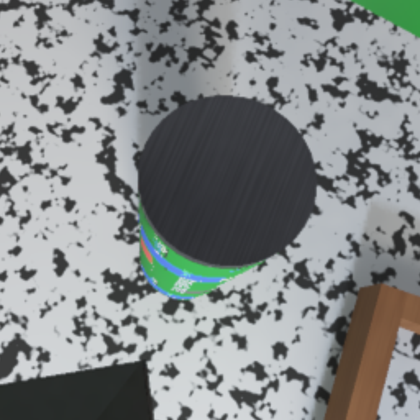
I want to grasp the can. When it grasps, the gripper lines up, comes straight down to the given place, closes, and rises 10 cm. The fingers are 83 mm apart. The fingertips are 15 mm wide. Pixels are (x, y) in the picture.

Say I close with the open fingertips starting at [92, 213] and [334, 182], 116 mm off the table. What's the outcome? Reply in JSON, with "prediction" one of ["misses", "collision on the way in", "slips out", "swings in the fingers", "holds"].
{"prediction": "holds"}
